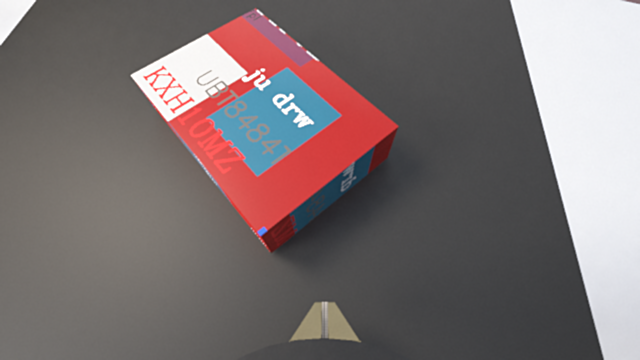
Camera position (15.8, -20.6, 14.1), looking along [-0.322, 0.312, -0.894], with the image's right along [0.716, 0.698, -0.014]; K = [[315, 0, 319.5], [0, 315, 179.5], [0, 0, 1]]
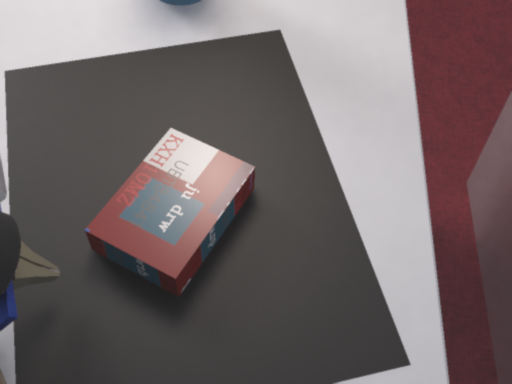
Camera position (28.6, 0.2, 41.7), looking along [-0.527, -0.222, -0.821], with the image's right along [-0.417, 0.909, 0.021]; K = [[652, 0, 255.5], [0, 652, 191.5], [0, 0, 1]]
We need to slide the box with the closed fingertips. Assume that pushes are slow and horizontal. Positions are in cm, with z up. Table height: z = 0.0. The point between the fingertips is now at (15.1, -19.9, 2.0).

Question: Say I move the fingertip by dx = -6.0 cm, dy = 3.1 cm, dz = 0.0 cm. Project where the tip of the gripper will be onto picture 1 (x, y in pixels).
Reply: (275, 155)

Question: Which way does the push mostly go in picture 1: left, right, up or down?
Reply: up

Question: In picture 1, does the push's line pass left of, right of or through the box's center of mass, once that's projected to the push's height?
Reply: Through it

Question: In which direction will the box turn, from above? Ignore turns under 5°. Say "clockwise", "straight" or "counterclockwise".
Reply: straight

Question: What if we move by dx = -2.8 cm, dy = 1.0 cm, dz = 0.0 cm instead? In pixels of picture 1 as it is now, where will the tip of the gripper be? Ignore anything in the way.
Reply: (291, 238)
